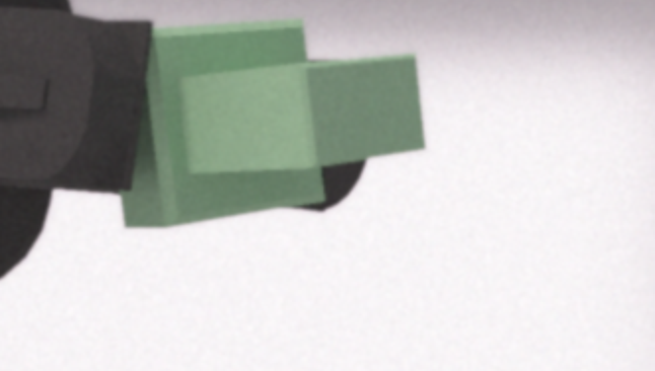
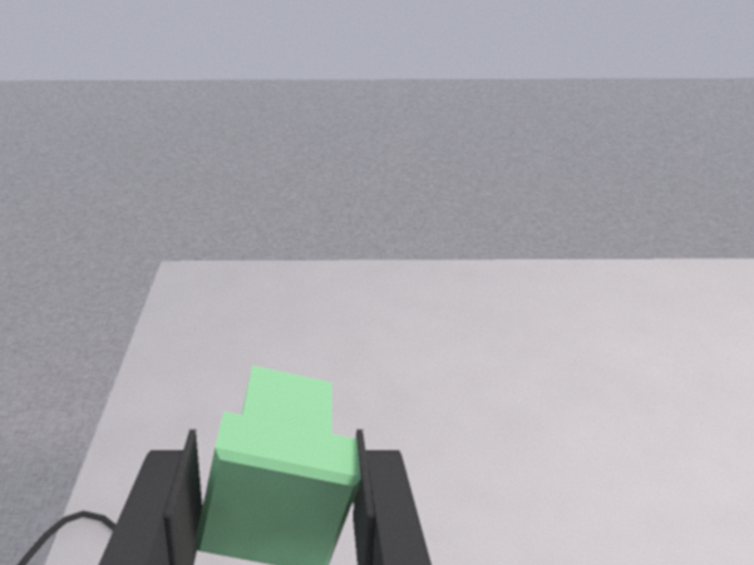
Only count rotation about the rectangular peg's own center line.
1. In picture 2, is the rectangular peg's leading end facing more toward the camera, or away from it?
away
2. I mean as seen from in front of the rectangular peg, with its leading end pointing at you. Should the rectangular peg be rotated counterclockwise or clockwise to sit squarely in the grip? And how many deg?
clockwise, 13°
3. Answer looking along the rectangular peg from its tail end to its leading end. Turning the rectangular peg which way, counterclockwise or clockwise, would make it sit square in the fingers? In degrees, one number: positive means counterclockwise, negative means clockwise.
13
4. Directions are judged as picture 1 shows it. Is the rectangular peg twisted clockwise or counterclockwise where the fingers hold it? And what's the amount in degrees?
counterclockwise, 13°
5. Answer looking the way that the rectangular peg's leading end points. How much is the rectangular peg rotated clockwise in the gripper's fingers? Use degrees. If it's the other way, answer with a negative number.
13
